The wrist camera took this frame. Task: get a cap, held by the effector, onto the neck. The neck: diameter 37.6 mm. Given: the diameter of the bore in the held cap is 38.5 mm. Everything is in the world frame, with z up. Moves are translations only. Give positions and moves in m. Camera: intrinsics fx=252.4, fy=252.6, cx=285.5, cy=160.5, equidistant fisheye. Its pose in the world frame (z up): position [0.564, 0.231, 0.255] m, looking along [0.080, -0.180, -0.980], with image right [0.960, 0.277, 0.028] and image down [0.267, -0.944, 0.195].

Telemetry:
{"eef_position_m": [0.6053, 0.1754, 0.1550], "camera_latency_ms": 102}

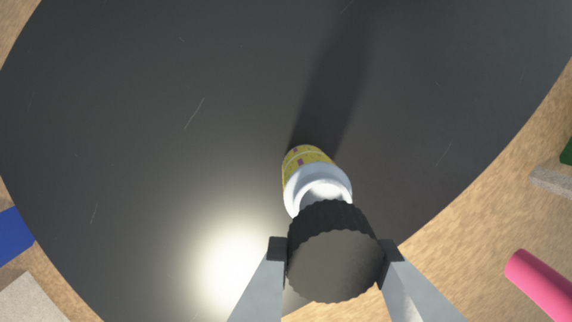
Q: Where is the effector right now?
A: [0.6053, 0.1754, 0.1550]
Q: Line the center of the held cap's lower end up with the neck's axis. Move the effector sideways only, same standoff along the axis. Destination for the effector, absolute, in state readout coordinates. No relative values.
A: [0.6068, 0.1792, 0.1550]
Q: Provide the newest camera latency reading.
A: 102 ms
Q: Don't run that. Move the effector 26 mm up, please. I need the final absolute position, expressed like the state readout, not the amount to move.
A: [0.6053, 0.1754, 0.1810]
